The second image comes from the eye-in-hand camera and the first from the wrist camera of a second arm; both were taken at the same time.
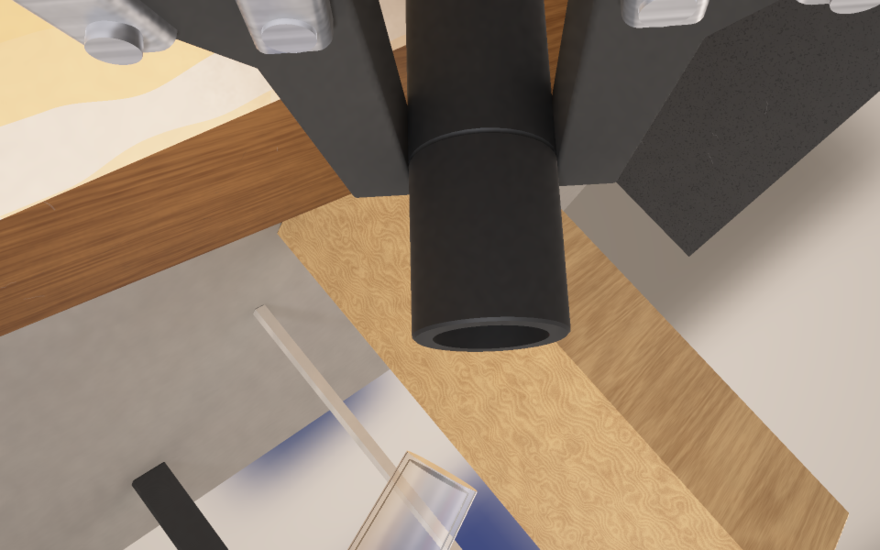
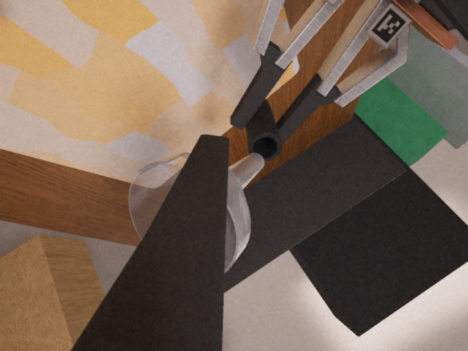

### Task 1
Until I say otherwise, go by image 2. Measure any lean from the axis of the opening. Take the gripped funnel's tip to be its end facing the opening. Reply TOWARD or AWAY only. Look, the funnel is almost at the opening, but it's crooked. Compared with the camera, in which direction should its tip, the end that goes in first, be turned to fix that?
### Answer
TOWARD
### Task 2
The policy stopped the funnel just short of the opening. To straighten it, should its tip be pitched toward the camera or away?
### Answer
Its tip should be pitched toward the camera.
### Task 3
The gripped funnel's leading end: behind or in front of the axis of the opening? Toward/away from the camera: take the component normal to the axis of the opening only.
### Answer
in front
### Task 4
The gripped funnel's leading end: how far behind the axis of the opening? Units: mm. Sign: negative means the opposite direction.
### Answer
-3.0
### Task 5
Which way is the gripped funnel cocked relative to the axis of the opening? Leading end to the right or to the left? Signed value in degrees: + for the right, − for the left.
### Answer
24
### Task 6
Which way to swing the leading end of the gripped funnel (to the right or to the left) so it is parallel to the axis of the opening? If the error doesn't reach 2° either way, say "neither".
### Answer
left
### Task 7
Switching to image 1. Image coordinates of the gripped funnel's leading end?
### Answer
(441, 470)
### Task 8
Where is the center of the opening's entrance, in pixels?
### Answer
(490, 337)
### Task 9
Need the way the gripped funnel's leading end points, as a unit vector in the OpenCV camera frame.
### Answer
[0.49, -0.86, 0.17]
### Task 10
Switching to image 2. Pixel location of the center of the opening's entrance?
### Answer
(265, 148)
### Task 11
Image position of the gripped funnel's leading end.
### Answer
(255, 161)
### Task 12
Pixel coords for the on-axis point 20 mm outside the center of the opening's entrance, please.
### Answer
(269, 167)
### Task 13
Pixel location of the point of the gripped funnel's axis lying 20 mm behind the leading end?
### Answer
(240, 173)
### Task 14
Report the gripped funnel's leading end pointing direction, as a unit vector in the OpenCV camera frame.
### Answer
[0.44, -0.35, 0.83]
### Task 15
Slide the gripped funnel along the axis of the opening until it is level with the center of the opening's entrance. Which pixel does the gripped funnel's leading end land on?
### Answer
(253, 146)
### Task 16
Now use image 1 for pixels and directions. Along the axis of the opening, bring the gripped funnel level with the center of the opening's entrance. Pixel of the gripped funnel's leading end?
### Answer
(438, 344)
